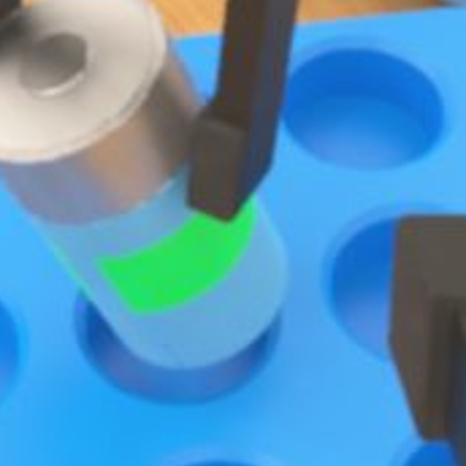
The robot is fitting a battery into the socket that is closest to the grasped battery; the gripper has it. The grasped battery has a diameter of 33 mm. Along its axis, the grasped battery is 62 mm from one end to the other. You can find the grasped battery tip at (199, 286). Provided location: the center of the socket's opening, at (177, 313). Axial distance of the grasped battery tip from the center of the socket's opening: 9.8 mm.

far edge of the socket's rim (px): (179, 238)
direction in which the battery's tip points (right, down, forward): [0.35, 0.57, 0.74]
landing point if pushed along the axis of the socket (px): (198, 316)
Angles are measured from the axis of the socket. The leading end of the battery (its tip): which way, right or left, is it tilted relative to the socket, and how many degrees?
Right, 21°
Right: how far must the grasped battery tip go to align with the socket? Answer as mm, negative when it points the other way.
-4
